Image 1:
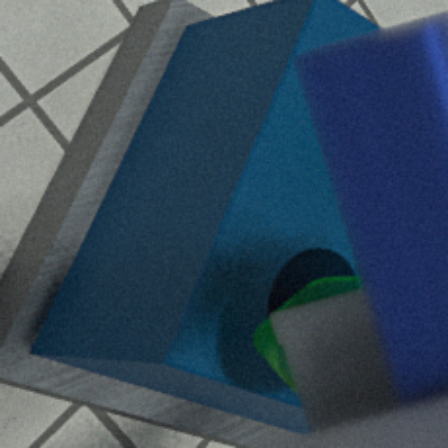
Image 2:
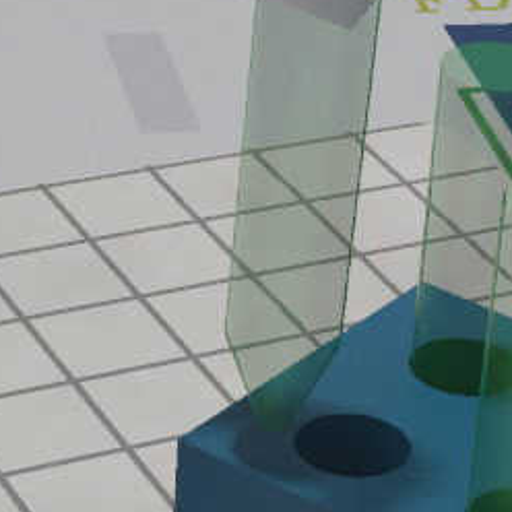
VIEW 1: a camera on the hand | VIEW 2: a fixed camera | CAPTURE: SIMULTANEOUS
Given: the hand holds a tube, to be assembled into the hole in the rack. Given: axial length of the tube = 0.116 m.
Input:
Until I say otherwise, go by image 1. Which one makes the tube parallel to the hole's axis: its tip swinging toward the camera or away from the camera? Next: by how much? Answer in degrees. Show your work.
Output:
If it were straight, the tube would be seen about 33° from end-on
It's seen about 34° from end-on
Its back end leans 34 - 33 = 1° away from the camera, so its tip points toward the camera
Answer: 1 degree away
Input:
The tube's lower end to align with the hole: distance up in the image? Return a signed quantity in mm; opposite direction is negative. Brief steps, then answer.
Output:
Tip at (265, 337), hole at (315, 302)
Gap along the axis ≈ 4.5 mm
Pushed straight in, it lands at (251, 336)
Its miss has a component of 35.9 px down in the image
Scale that way ≈ 5.38 px/mm
Offset = 35.9 / 5.38 = 6.7 mm
Answer: 6.7
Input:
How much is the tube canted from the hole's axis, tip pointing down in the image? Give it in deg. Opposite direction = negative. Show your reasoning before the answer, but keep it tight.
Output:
Tip at (265, 337)
10 mm back along its center line: (297, 337)
If it were straight, that would be at (296, 338)
The difference has a component of 1.0 px up in the image
At about 5.81 px/mm, that's 1.0 / 5.81 = 0.2 mm
Its back end leans asin(0.2 / 10) = 1° that way, so its tip points down in the image
Answer: 1
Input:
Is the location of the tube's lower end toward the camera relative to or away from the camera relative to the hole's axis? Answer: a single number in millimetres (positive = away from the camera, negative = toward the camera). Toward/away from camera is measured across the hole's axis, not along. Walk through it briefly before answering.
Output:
Image 1: tip at (265, 337), hole at (315, 302)
Image 2: tip at (273, 424), hole at (352, 444)
Let g be the gap along the axis, d the offset away from image 1's camera, and s the offset downward in image 1
s ≈ 6.7 mm
In image 1 it looks -8.4 mm out along the axis: 0.57 g + 0.82 d - 0.02 s = -8.4
In image 2 it looks 2.5 mm out along the axis: 0.84 g - 0.16 d - 0.51 s = 2.5
Solving: g = 4.5 mm, d = -13.2 mm
Answer: -13.2
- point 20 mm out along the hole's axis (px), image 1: (377, 303)
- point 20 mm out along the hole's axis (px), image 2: (360, 351)
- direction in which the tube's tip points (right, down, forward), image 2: [-0.11, 0.86, 0.50]
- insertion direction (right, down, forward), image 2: [-0.08, 0.86, 0.51]
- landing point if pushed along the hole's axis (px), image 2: (271, 445)
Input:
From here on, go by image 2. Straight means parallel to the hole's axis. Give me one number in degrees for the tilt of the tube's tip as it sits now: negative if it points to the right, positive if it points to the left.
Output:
+2°
